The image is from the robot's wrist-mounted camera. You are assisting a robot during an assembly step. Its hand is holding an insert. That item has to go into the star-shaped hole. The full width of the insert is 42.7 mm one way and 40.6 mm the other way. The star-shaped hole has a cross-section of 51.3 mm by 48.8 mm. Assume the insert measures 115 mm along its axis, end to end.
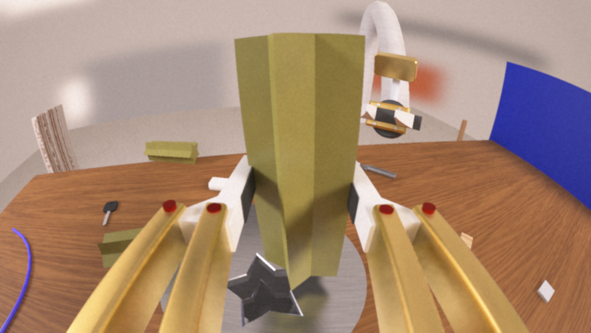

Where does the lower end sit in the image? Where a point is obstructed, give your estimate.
(303, 259)

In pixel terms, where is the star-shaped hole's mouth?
(264, 288)

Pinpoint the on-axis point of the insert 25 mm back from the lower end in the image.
(303, 231)

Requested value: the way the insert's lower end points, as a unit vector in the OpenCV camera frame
[0.02, 0.85, 0.52]

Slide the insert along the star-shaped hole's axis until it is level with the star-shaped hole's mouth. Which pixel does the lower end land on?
(302, 269)

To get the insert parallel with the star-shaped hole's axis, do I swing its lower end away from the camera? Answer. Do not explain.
no

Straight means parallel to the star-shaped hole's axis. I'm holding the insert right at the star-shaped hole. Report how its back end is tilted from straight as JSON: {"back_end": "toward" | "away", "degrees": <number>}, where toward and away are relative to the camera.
{"back_end": "toward", "degrees": 2.4}

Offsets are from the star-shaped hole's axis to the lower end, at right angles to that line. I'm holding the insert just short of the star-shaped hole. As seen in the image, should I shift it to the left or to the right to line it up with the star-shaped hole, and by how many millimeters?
To the left, 22.7 mm

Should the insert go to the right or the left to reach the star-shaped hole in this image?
The left

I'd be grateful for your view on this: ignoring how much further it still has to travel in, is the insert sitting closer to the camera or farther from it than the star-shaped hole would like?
farther

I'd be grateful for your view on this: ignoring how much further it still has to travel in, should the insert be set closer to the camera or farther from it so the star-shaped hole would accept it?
closer

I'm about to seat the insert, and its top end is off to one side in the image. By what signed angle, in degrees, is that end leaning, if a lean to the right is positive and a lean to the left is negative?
-3.9°

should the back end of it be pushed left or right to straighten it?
right

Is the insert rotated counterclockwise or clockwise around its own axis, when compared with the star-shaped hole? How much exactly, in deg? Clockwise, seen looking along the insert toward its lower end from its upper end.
1.8° counterclockwise

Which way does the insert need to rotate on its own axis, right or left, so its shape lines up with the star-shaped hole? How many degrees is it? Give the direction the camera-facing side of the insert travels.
1.8° left
